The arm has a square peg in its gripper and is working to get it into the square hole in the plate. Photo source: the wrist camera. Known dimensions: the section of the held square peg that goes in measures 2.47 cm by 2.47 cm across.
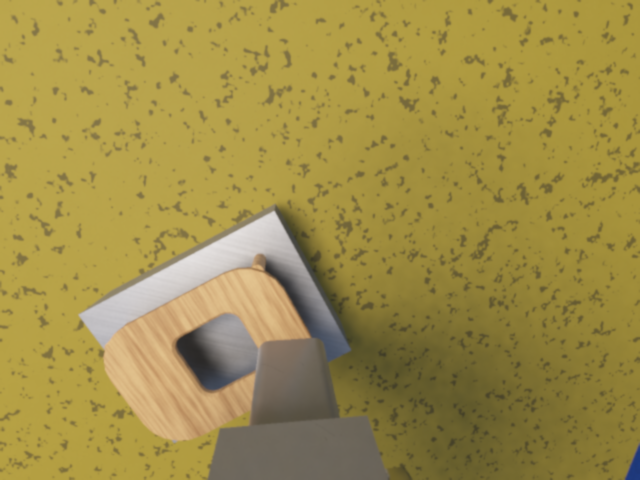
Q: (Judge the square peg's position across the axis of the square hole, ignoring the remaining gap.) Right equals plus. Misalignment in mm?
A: 27.4 mm

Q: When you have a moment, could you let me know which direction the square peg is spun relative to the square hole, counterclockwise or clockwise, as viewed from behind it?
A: Clockwise

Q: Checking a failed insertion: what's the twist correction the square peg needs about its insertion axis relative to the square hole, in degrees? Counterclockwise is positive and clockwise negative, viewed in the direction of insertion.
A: 26°

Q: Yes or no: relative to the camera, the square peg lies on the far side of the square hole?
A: Yes
